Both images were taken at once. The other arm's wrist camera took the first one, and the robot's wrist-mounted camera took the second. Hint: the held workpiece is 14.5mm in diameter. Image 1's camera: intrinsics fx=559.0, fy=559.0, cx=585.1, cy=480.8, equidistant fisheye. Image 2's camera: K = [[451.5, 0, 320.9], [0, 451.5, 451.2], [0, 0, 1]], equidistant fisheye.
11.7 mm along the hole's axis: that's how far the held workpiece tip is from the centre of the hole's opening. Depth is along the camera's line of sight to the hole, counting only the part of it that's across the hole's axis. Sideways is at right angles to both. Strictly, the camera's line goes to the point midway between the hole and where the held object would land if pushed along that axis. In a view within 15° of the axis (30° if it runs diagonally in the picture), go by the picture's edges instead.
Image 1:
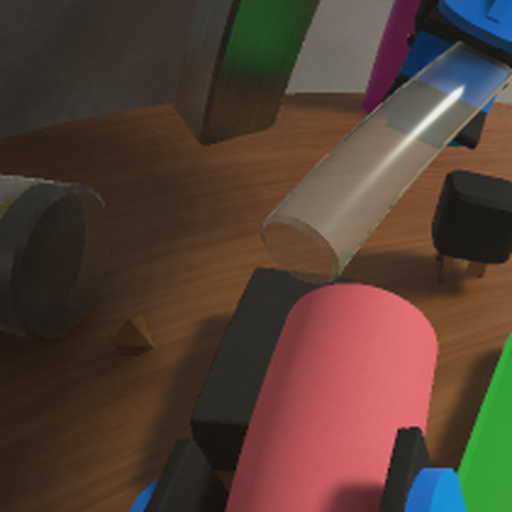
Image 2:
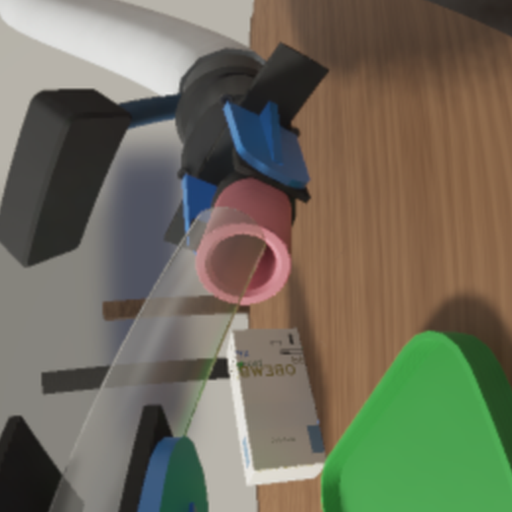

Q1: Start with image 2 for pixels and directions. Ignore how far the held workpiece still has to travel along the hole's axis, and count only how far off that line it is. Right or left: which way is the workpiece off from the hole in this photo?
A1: It's off to the left.
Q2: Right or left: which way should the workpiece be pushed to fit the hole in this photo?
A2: It should be pushed to the right.
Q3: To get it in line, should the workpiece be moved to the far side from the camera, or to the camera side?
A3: To the far side from the camera, 12.9 mm.
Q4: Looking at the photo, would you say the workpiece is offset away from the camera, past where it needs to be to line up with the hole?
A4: No
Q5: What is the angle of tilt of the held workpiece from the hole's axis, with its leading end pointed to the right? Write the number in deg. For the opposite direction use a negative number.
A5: +11
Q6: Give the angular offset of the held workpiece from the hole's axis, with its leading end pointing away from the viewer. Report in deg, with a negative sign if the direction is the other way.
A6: -19
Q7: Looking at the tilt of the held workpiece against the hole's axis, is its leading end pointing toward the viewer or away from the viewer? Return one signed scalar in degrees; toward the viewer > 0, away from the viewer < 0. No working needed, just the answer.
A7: +19
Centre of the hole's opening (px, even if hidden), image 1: (361, 340)
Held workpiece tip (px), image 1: (296, 254)
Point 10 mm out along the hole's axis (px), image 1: (375, 291)
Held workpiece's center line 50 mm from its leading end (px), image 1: (452, 89)
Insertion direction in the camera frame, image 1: [0.03, 0.88, -0.47]
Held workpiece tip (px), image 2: (230, 233)
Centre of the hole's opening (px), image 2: (243, 265)
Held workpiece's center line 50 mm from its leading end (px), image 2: (116, 477)
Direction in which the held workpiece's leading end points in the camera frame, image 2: [0.22, -0.89, 0.39]
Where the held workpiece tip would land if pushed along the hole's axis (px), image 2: (236, 211)
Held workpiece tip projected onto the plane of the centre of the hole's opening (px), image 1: (271, 309)
